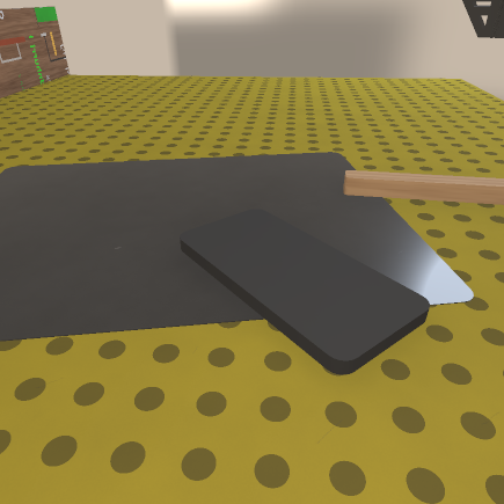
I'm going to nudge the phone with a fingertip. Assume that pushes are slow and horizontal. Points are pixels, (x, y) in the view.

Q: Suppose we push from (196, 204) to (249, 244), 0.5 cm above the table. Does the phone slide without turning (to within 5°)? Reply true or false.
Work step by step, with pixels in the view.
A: In the view, it goes mostly right.
The center of mass is at (288, 271).
The push's line passes through the center of mass.
Pushing right, through the center of mass, slides it with almost no turn.
Answer: true
